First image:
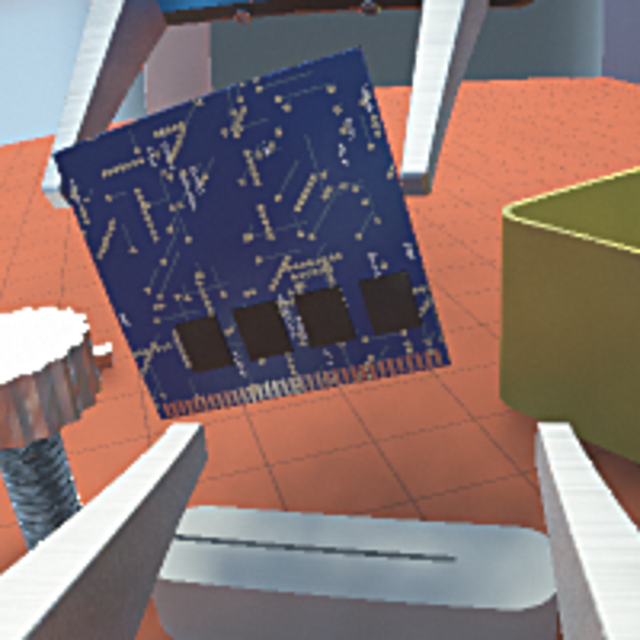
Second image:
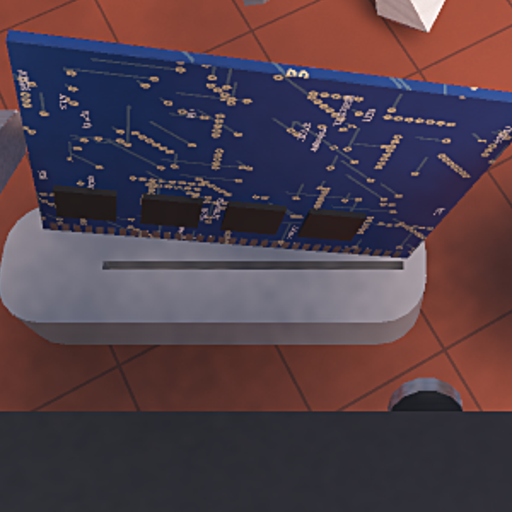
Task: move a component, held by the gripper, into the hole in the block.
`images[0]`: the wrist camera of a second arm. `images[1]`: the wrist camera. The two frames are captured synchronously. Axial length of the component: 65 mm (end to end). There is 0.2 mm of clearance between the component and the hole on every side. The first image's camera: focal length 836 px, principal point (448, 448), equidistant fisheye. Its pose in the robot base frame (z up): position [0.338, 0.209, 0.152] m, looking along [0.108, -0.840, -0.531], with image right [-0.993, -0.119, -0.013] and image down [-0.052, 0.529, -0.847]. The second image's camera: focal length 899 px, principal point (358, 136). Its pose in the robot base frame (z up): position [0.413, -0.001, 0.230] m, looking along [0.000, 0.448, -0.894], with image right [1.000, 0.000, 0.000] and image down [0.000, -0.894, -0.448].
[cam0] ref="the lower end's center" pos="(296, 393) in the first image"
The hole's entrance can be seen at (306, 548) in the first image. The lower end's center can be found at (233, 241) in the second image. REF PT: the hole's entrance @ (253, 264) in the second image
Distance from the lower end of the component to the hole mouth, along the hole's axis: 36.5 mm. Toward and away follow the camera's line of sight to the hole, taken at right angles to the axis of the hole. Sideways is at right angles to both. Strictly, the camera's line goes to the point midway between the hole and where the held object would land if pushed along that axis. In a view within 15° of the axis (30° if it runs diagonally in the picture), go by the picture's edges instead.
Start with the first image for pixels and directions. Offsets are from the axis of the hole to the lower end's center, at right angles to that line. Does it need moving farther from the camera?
No.
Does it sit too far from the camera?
Yes.
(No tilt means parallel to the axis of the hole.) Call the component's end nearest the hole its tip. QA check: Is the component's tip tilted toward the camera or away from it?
The tip is tilted 5° toward the camera.
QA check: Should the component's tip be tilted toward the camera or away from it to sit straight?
The tip should be tilted 5° away from the camera.
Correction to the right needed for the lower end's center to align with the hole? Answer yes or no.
no
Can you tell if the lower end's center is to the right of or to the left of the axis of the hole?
right
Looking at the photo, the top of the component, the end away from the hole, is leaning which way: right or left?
left
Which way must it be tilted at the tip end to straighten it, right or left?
left
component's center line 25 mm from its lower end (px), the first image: (257, 286)
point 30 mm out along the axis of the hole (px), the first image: (291, 437)
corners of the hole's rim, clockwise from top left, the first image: (175, 534), (452, 556), (451, 562), (172, 539)
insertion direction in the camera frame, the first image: [0.01, 0.85, 0.53]
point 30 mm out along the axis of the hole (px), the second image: (237, 216)
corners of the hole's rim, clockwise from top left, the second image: (107, 260), (399, 260), (399, 269), (106, 269)
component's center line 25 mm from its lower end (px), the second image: (250, 190)
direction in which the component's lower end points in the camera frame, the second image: [-0.24, 0.43, 0.87]
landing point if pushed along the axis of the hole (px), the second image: (253, 296)
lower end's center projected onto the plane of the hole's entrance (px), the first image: (313, 528)
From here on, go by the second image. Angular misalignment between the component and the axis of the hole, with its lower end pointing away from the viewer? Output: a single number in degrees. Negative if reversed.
5
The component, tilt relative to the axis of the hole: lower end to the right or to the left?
left
